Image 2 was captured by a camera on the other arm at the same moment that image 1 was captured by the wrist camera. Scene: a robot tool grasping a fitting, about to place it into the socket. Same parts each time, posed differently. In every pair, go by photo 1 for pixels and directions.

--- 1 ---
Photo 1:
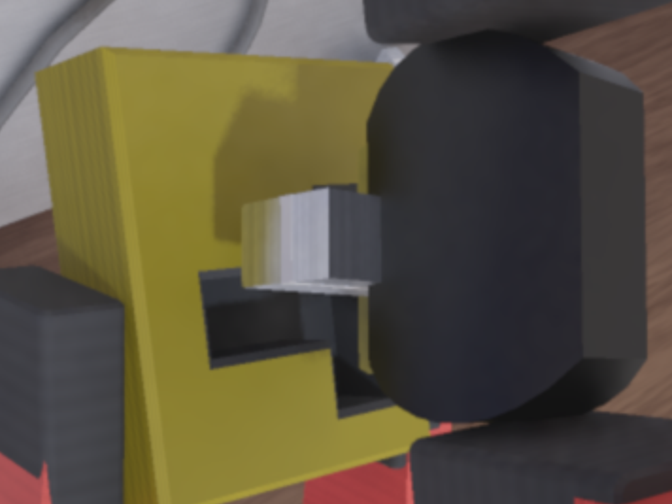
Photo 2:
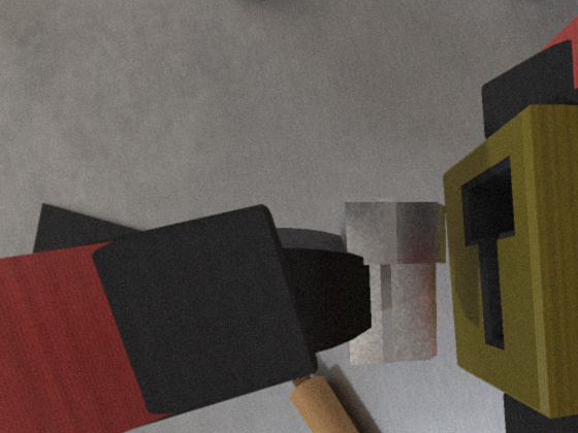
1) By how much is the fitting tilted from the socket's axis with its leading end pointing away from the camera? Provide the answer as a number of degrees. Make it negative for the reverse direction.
-2.3
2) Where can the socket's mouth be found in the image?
(305, 306)
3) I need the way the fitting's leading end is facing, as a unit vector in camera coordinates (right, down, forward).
[-0.73, 0.02, 0.69]
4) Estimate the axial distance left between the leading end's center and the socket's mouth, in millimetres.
8 mm

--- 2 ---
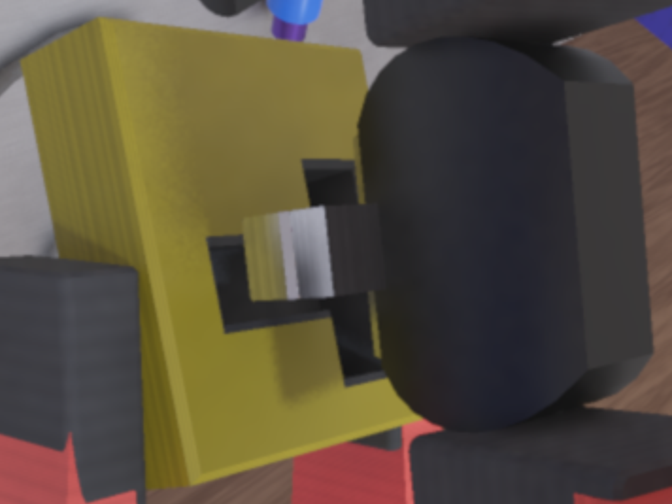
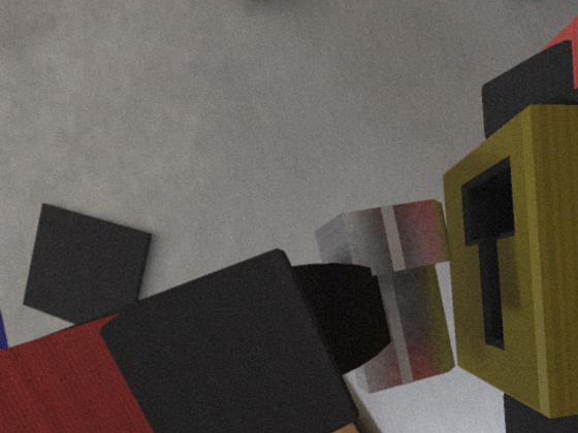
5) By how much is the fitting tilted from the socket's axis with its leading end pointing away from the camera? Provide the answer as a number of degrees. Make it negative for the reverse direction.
7.9
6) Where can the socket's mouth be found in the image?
(305, 275)
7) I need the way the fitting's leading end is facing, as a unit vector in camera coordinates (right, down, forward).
[-0.70, -0.01, 0.71]
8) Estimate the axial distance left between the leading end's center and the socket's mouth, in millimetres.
9 mm
